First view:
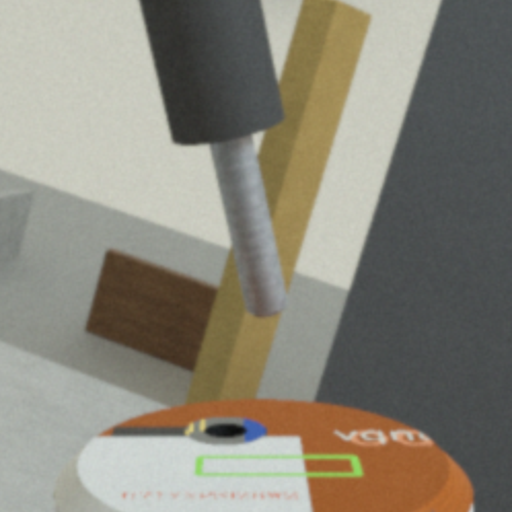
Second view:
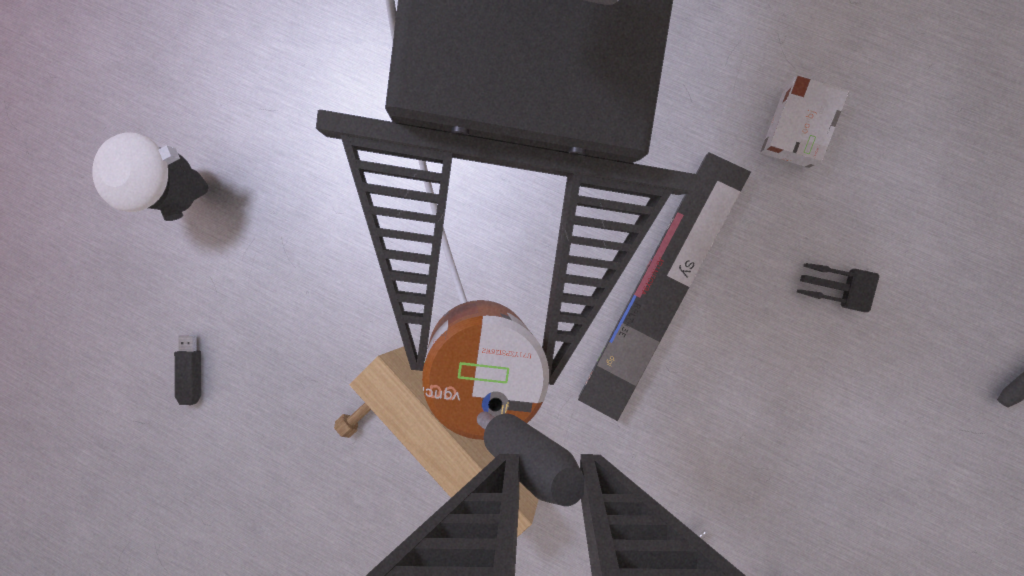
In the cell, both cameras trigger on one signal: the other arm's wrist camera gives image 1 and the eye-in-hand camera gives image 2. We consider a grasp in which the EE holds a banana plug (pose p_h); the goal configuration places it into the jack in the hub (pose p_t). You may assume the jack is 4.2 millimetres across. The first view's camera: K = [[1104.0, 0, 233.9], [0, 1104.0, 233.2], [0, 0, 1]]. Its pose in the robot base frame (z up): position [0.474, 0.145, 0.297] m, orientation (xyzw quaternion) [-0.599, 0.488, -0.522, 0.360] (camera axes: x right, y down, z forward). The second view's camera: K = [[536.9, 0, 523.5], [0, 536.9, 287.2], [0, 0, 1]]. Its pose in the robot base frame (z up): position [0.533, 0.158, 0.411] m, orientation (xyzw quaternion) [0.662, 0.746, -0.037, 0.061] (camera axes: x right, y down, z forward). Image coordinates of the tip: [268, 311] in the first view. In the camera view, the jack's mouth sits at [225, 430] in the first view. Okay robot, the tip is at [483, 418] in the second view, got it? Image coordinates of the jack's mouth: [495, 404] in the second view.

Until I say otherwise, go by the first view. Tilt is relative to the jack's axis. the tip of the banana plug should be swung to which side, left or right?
left
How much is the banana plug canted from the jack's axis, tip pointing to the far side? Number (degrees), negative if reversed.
+8
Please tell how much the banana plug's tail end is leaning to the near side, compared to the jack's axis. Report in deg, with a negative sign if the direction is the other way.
+8
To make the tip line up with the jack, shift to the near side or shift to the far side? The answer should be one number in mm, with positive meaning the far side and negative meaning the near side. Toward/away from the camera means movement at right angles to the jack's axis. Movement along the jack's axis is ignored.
-0.6
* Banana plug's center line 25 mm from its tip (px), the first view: [211, 52]
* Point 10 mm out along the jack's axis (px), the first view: [225, 329]
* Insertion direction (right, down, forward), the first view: [0.00, 0.99, 0.17]
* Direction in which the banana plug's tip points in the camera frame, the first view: [0.21, 0.93, 0.29]
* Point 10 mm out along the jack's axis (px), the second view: [498, 415]
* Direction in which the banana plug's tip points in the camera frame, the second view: [-0.35, 0.00, 0.94]
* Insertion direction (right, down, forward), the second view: [-0.13, -0.10, 0.99]
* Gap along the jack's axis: 11.7 mm
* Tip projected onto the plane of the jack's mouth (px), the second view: [481, 404]
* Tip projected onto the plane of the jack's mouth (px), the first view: [267, 429]
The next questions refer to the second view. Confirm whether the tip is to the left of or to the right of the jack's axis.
Left
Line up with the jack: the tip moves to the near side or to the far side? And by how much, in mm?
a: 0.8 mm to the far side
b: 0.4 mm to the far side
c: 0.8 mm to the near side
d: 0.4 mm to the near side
a
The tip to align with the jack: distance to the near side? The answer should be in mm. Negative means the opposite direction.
-0.8
